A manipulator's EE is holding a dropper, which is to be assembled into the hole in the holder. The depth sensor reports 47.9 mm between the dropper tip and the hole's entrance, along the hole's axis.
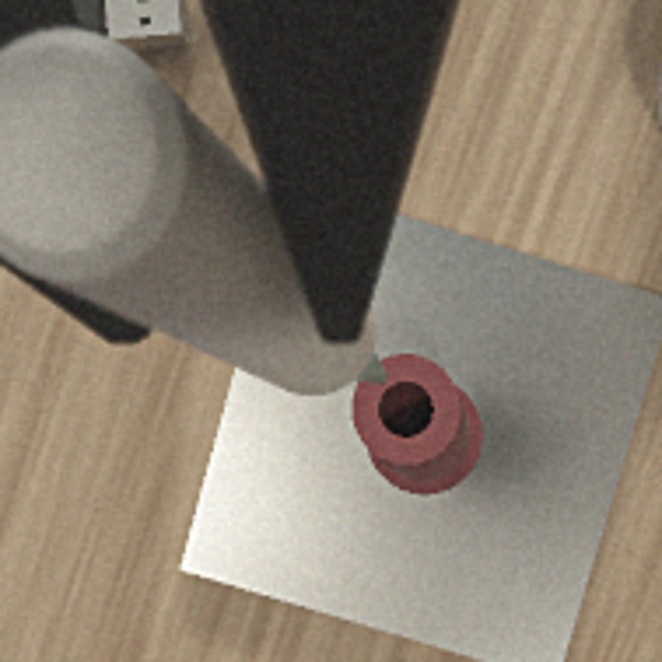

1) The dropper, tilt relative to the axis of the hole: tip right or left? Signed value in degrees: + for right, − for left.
3.9
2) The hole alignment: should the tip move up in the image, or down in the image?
up
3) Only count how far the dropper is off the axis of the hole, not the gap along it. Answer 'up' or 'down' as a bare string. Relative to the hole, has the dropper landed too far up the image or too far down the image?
down
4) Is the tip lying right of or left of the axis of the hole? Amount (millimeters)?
right, 1.9 mm
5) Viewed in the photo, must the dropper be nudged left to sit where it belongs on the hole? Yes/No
Yes
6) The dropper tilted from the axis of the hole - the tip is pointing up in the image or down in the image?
up
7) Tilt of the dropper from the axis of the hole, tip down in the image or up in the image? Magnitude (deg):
up, 1.8°
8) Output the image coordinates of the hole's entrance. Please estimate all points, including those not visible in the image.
(405, 409)
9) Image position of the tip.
(381, 377)
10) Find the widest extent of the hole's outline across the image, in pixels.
56 px
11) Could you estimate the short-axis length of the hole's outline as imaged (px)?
55 px
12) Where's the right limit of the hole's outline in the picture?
(433, 409)
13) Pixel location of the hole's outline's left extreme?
(378, 409)
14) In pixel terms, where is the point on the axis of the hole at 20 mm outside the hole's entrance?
(390, 387)
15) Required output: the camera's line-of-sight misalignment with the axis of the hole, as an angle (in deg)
9.2°
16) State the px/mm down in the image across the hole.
7.3
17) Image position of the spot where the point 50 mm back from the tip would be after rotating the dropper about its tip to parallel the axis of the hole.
(295, 256)
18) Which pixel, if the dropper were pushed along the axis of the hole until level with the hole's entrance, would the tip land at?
(419, 431)
